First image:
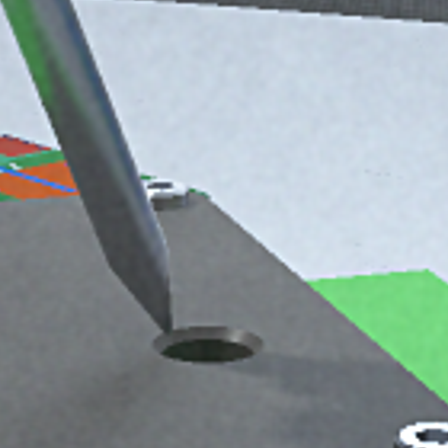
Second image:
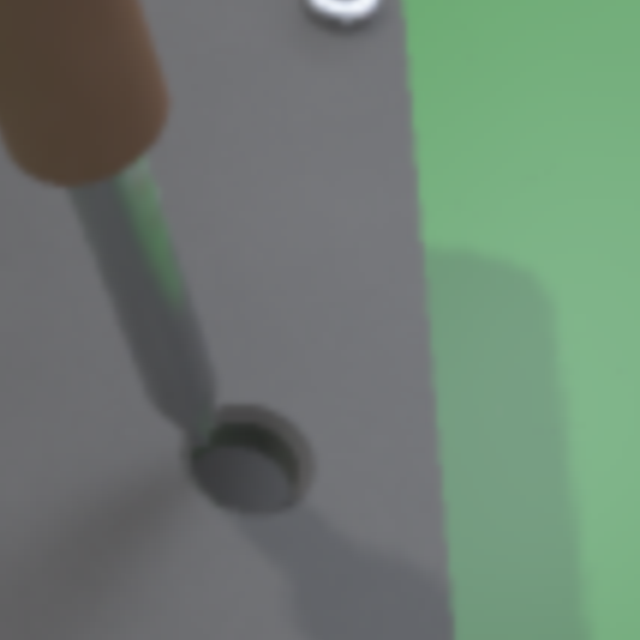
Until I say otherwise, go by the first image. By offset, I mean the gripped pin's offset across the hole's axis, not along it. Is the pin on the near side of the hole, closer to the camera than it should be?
Yes
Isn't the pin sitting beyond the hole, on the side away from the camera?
No
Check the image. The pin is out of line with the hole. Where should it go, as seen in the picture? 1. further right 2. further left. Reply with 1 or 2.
1
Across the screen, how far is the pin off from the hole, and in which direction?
3 mm to the left
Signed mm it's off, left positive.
3 mm
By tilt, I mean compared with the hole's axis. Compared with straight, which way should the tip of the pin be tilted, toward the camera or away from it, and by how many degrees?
Toward the camera, 10°
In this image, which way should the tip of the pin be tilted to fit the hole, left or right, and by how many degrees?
Left, 19 degrees
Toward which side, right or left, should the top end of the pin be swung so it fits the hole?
right
